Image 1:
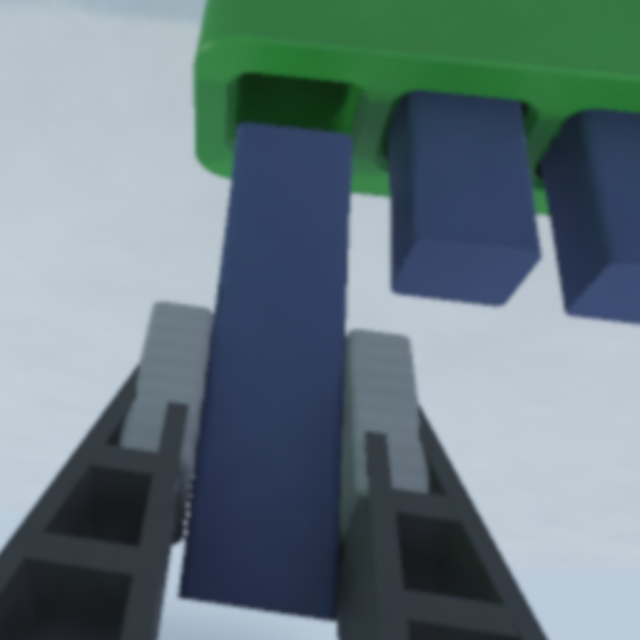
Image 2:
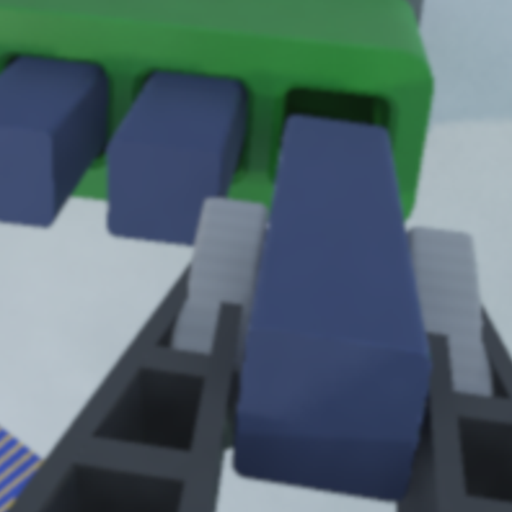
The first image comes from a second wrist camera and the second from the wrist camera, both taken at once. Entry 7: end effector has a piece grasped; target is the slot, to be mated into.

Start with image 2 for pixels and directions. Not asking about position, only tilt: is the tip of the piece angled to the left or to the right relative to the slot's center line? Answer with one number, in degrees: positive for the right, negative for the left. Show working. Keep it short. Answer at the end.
Tip at (331,168)
50 mm back along its center line: (329,314)
If it were straight, that would be at (327,344)
The difference has a component of 1.6 px to the right
At about 7.56 px/mm, that's 1.6 / 7.56 = 0.2 mm
Its tail end leans asin(0.2 / 50) = 0° that way
=> 0

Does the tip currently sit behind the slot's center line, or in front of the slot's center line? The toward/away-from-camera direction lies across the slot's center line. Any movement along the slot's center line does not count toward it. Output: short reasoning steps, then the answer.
Image 2: tip at (331,168), slot at (331,143)
Image 1: tip at (289,157), slot at (292,122)
Let g be the gap along the axis, d the offset away from image 2's camera, and s the offset to the right in image 2
s ≈ 0.0 mm
In image 2 it looks 4.8 mm out along the axis: 0.44 g + 0.9 d = 4.8
In image 1 it looks 6.3 mm out along the axis: 0.78 g - 0.63 d + 0.02 s = 6.3
Solving: g = 8.9 mm, d = 1.0 mm
=> behind

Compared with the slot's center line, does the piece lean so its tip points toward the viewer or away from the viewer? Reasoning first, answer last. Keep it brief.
If it were straight, the piece would be seen about 28° from end-on
It's seen about 23° from end-on
Its tail end leans 28 - 23 = 5° toward the viewer, so its tip points away from the viewer
=> away
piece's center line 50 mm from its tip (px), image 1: (264,452)
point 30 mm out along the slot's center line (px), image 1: (280,265)
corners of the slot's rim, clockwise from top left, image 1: (236,76), (363,89), (343,163), (231,150)
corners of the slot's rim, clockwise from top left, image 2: (282,88), (393,100), (379,197), (273,184)
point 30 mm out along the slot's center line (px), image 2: (330,222)
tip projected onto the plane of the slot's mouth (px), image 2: (331,147)
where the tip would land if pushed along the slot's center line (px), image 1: (292,119)
